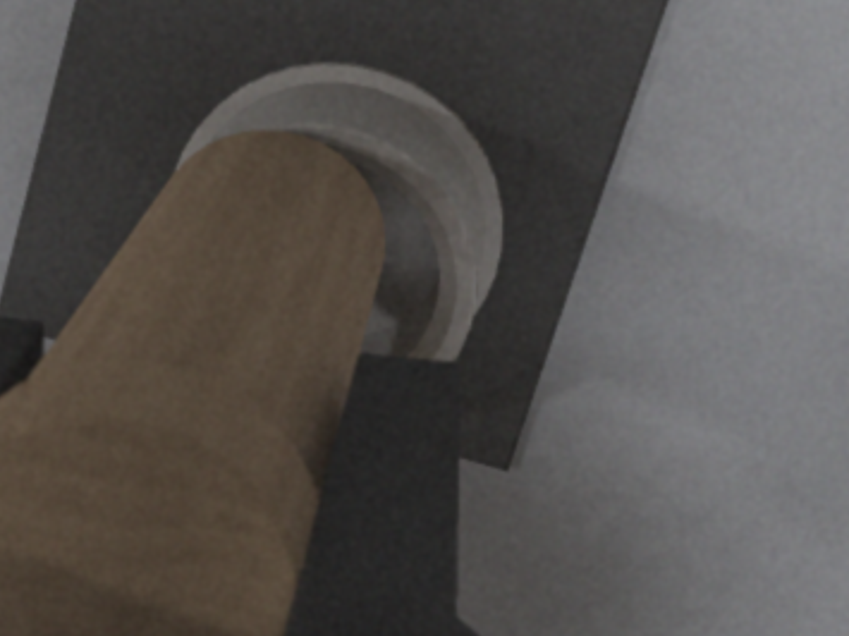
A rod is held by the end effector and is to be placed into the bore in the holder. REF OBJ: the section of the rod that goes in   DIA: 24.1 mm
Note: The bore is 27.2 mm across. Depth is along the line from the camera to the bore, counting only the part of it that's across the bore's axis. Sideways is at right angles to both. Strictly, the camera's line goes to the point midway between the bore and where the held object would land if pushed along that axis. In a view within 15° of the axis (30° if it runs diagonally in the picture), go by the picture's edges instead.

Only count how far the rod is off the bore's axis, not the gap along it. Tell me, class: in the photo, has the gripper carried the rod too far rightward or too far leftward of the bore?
It has carried it too far leftward.

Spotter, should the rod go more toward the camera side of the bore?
No

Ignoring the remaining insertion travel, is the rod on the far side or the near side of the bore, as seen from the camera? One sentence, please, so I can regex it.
It is on the near side.

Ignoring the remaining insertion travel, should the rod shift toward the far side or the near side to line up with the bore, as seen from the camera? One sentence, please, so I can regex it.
It should shift toward the far side.
